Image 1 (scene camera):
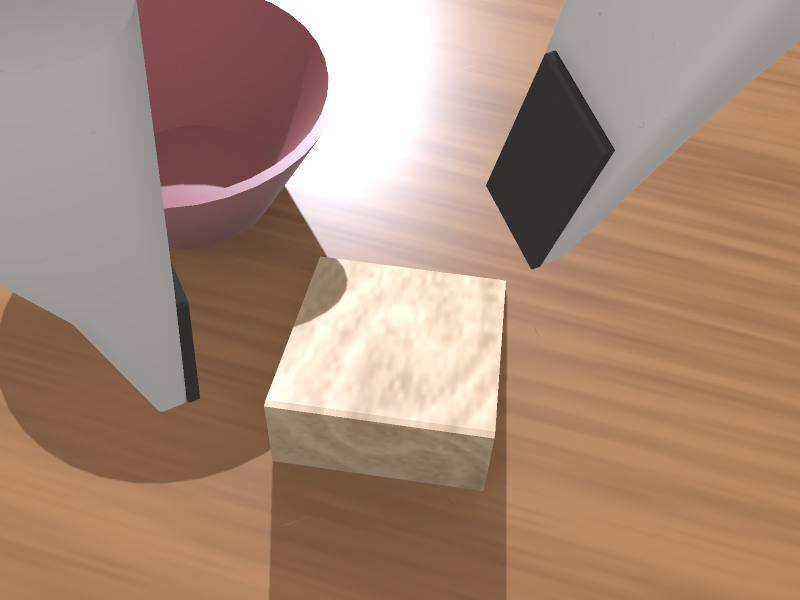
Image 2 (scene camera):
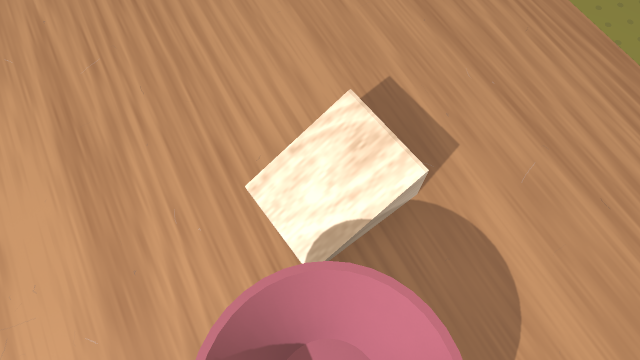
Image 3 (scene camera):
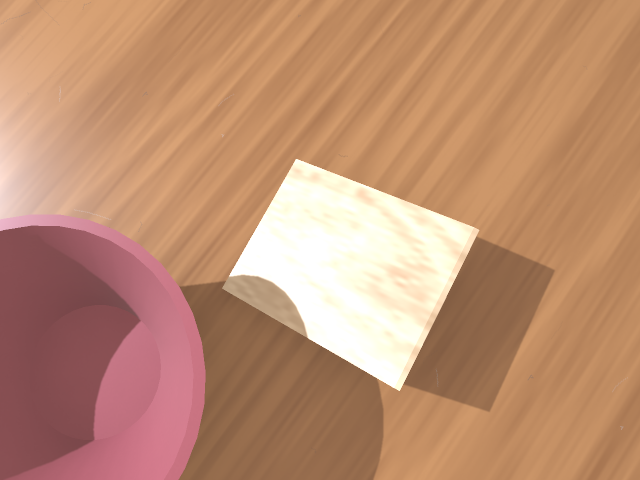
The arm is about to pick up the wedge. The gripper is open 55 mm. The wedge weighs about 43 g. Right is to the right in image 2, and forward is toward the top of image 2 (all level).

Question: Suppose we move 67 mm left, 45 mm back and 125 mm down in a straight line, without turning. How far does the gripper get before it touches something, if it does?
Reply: About 123 mm
